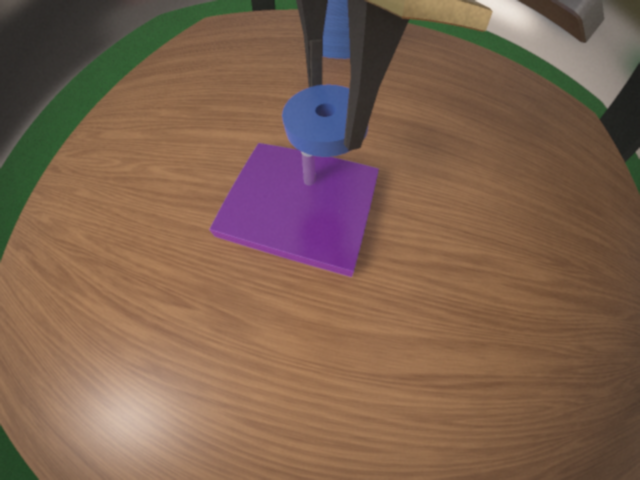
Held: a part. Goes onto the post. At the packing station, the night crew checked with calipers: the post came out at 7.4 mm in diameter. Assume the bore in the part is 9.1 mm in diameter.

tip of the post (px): (308, 151)
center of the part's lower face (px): (326, 125)
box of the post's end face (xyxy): [301, 147, 314, 156]
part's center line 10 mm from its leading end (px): (325, 110)
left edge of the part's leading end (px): (286, 128)
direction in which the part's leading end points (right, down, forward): [0.08, 0.30, 0.95]
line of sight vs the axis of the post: 45 deg
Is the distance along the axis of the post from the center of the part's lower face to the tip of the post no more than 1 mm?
no
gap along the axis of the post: 25.7 mm
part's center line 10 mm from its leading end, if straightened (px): (327, 108)
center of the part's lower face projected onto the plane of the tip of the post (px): (325, 161)
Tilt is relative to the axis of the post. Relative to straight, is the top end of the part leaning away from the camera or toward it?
It leans 7 degrees toward the camera.
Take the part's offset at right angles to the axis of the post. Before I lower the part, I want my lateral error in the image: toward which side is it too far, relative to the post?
The right.
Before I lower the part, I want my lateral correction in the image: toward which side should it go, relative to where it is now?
The left.
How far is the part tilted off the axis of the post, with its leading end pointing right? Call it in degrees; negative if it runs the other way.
5
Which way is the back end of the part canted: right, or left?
It's canted left.
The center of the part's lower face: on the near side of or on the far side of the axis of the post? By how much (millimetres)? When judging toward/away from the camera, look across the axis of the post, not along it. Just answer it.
7.8 mm to the near side
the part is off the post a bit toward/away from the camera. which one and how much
toward, 7.8 mm
